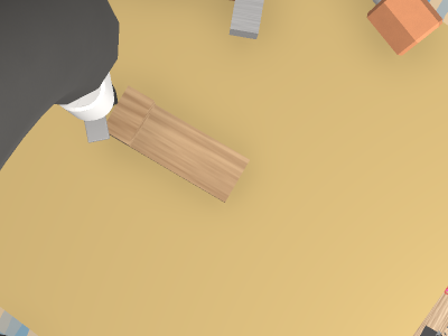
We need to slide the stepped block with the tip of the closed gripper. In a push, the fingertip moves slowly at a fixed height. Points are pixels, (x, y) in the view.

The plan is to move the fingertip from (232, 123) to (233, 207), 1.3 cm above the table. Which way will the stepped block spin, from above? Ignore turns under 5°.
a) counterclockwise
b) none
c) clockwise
c
